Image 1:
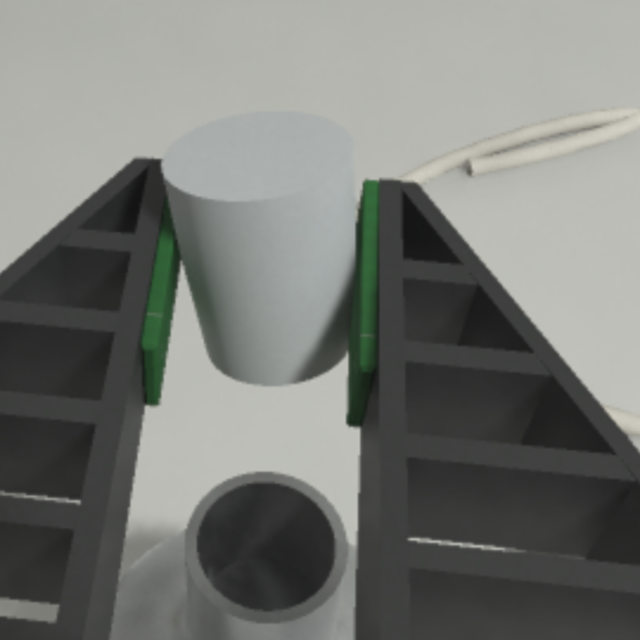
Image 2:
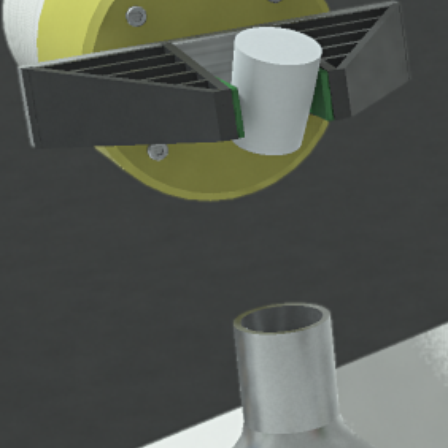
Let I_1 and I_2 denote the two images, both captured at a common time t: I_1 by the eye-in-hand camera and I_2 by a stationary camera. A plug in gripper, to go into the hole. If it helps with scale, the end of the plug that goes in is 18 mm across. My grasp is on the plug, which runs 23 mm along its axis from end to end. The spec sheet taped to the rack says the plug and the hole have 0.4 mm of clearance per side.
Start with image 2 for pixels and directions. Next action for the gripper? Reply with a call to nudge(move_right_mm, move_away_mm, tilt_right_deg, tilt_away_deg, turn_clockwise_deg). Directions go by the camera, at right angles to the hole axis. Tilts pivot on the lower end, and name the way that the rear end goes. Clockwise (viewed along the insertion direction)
nudge(-0.5, 2.0, -12, 13, 0)
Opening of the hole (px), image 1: (266, 543)
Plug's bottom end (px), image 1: (278, 339)
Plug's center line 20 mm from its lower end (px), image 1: (260, 179)
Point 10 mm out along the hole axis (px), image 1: (268, 507)
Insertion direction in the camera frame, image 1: [0.02, 0.69, 0.73]
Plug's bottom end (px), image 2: (265, 138)
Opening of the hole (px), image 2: (281, 318)
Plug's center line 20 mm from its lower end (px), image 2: (276, 57)
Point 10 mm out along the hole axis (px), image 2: (277, 277)
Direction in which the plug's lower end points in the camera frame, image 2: [-0.18, 0.87, 0.47]
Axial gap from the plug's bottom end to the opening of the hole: 43 mm
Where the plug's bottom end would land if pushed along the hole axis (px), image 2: (284, 321)
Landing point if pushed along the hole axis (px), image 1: (267, 529)
